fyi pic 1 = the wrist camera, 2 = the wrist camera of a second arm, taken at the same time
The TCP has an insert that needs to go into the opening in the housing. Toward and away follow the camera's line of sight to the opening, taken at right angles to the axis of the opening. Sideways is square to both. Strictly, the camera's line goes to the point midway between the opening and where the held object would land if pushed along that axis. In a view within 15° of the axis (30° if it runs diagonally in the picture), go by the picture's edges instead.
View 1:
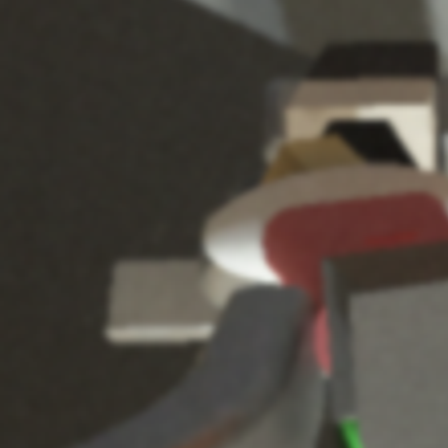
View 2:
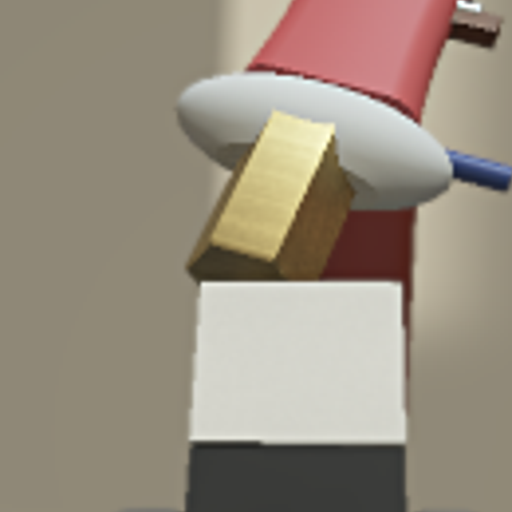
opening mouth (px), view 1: [361, 168]
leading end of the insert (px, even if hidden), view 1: [311, 181]
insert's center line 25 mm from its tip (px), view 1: [355, 233]
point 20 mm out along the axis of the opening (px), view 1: [347, 216]
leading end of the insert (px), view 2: [244, 287]
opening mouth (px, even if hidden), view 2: [303, 330]
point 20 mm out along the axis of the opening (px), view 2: [306, 172]
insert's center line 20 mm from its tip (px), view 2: [309, 148]
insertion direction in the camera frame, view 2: [0.00, 0.89, -0.46]
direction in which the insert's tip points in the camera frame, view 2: [-0.32, 0.82, -0.47]
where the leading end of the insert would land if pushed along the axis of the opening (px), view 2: [242, 329]
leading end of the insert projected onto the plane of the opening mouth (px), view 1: [315, 170]
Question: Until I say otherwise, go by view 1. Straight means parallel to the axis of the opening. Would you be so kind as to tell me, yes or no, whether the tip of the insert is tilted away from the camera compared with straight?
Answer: Yes
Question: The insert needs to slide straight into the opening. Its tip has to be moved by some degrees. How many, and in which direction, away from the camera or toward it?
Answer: 9.5 degrees, toward the camera.
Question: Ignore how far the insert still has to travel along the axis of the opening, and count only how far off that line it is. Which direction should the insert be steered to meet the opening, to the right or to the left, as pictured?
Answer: It should be steered to the right.
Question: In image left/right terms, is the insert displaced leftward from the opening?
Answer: Yes
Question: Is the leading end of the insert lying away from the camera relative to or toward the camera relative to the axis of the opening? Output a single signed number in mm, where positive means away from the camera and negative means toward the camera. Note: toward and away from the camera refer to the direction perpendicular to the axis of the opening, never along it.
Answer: 2.5
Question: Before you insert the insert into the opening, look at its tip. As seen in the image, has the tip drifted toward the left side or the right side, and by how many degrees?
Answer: The left side, 16.3 degrees
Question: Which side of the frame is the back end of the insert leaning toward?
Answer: Right
